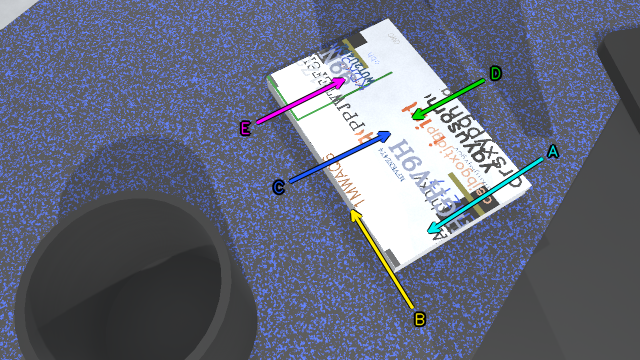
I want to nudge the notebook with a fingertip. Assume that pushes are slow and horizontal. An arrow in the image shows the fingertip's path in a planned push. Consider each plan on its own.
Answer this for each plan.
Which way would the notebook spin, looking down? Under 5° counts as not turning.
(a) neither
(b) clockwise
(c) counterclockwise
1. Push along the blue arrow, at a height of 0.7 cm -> a
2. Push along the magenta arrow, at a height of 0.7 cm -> b
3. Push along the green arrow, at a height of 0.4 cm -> a
